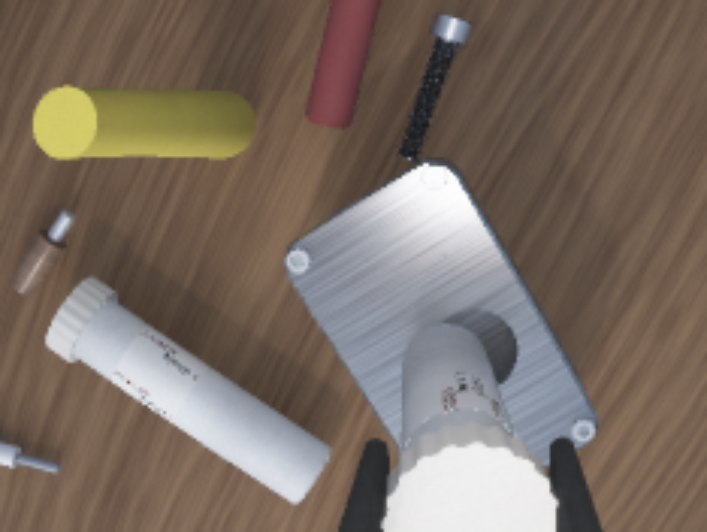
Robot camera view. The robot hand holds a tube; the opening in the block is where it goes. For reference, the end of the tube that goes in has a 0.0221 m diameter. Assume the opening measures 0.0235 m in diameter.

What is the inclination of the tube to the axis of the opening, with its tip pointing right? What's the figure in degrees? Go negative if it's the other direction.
-4

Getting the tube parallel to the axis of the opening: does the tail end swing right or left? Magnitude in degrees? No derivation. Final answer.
4° left

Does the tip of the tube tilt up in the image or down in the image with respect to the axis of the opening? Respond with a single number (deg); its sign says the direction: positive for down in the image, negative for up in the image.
0

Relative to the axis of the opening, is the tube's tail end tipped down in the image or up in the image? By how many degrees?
0°

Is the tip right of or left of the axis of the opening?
Left

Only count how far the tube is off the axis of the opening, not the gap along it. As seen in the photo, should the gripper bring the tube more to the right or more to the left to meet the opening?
It should bring it more to the right.
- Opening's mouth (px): [474, 351]
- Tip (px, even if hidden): [444, 364]
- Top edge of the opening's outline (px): [474, 308]
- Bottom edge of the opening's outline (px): [474, 392]
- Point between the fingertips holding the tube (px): [469, 487]
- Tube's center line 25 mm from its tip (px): [449, 392]
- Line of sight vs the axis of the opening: 14°
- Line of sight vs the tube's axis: 15°
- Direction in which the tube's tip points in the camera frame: [-0.06, -0.29, 0.95]

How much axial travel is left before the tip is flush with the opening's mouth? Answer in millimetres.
Unclear from nearly end-on: about 1 to 26 mm. A side view would help.
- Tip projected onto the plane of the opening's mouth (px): [445, 354]
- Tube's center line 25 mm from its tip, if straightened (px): [442, 392]
